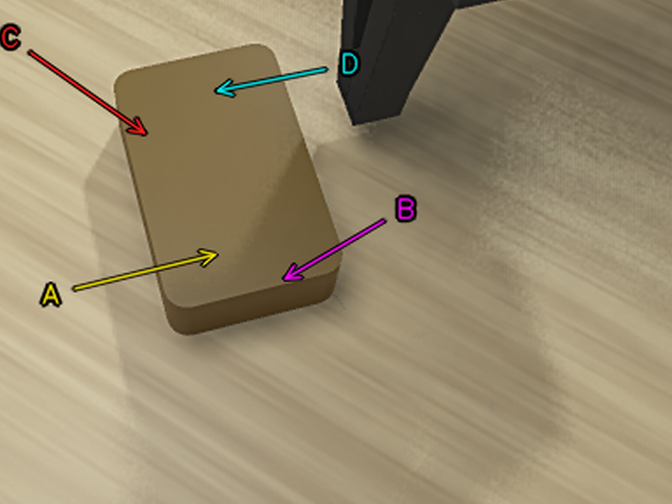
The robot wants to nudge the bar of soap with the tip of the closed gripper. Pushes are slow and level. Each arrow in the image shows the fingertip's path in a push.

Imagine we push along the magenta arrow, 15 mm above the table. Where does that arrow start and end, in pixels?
From (383, 220) to (285, 278)

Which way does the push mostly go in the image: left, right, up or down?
left

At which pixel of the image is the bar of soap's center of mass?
(223, 184)

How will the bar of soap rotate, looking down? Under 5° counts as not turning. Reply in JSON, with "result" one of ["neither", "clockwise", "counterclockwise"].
{"result": "clockwise"}
